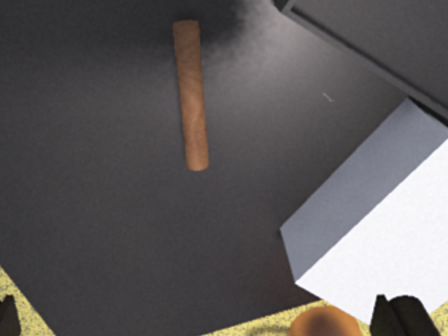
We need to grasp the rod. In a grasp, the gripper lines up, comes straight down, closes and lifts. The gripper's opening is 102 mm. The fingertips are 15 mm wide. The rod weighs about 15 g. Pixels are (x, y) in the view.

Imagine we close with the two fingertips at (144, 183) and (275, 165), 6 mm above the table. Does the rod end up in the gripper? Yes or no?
No
